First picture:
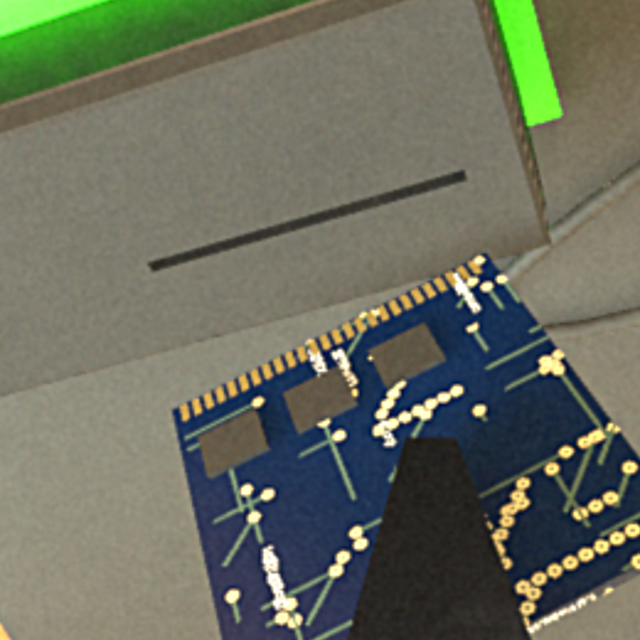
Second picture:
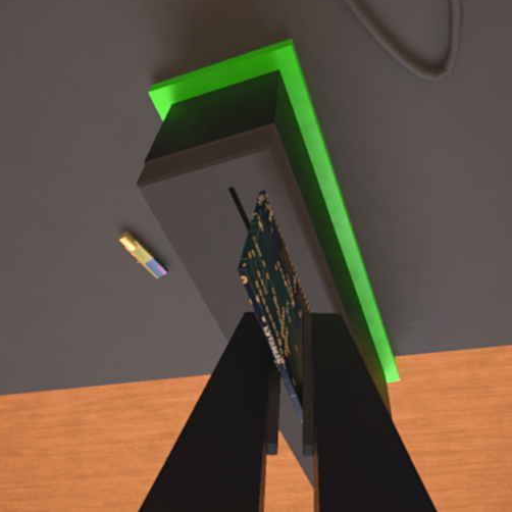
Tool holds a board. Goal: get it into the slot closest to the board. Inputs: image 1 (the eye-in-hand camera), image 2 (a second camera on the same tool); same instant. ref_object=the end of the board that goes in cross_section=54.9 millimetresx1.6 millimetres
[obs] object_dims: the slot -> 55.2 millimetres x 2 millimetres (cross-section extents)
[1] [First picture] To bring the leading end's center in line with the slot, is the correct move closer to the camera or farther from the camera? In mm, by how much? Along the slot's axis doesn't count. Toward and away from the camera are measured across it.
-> 10.3 mm closer
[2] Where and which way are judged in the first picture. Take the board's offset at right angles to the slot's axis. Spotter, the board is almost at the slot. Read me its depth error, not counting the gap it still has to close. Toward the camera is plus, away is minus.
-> -10.3 mm
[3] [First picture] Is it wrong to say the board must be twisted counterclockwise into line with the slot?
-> Yes
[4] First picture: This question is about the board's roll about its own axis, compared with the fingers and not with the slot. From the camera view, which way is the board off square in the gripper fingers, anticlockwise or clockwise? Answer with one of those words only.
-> anticlockwise
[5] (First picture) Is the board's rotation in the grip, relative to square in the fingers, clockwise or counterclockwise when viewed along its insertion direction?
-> Counterclockwise
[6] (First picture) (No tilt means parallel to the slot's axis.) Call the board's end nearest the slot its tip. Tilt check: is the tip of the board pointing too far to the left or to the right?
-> left
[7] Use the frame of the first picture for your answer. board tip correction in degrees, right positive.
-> 18
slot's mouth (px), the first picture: (303, 222)
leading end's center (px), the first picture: (331, 333)
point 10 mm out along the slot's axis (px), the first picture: (297, 254)
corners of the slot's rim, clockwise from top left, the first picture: (148, 262), (461, 170), (465, 181), (154, 271)
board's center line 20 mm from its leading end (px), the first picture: (367, 412)
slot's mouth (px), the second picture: (260, 251)
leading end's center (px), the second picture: (292, 269)
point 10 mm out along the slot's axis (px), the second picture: (258, 270)
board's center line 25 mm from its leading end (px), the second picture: (291, 304)
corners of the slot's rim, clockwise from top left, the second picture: (228, 189), (233, 187), (287, 305), (282, 306)
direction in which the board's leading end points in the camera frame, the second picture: [0.03, -0.32, 0.95]
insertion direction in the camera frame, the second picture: [0.03, -0.60, 0.80]
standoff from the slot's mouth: 15.2 mm
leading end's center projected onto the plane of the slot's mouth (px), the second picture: (292, 240)
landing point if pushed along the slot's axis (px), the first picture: (337, 280)
